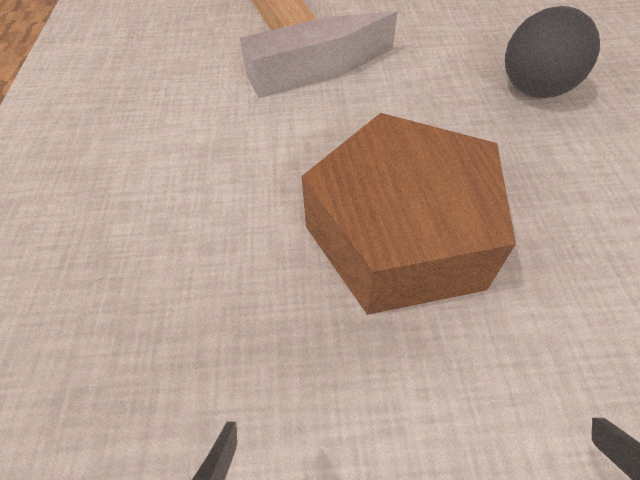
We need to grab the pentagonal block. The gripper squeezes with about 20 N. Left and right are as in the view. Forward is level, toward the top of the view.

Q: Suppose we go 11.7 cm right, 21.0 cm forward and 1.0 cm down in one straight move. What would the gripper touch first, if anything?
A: Nothing
